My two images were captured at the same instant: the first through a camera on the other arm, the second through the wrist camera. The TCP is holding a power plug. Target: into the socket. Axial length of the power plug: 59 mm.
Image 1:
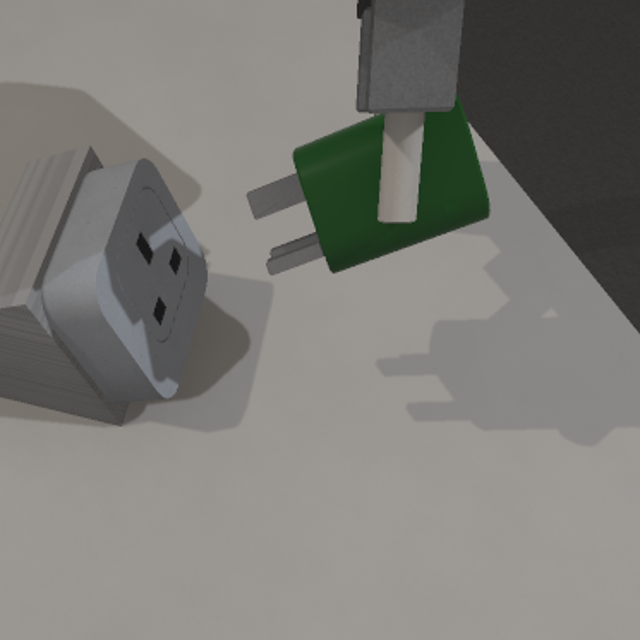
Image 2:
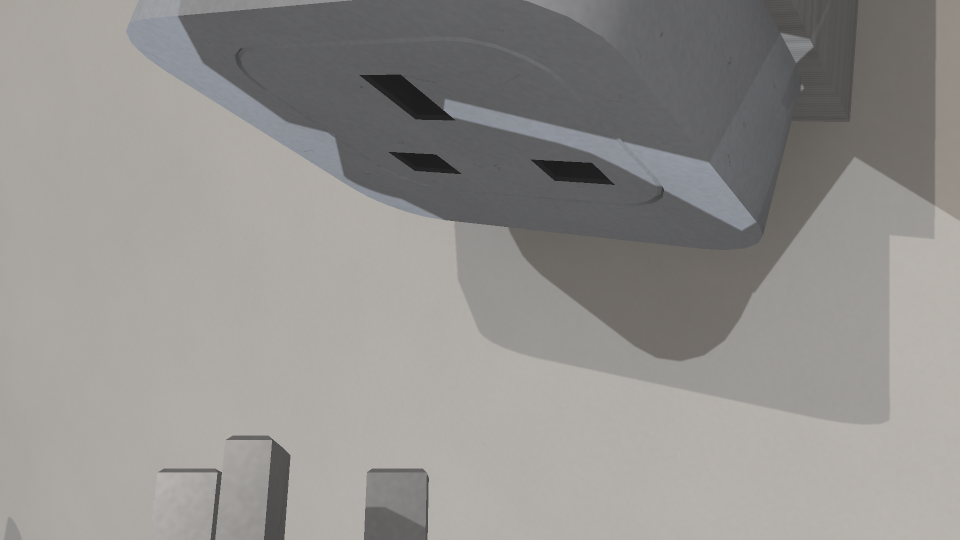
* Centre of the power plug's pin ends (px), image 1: (259, 231)
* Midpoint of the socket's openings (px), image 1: (155, 265)
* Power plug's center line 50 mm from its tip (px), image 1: (432, 164)
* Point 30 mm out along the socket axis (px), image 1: (241, 250)
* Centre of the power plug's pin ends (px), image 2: (277, 456)
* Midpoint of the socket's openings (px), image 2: (449, 131)
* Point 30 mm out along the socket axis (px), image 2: (362, 389)
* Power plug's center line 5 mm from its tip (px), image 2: (273, 508)
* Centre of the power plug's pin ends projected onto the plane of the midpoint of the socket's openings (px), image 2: (401, 100)
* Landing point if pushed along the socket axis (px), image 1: (144, 252)
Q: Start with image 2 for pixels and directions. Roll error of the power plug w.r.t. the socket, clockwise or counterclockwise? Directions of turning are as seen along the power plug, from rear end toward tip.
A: Clockwise
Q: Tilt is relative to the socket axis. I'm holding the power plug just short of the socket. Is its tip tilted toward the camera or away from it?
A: Away from the camera.
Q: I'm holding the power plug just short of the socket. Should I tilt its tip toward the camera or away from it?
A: Toward the camera.
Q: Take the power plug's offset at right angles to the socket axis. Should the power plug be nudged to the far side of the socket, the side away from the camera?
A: Yes
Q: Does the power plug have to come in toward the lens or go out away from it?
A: out
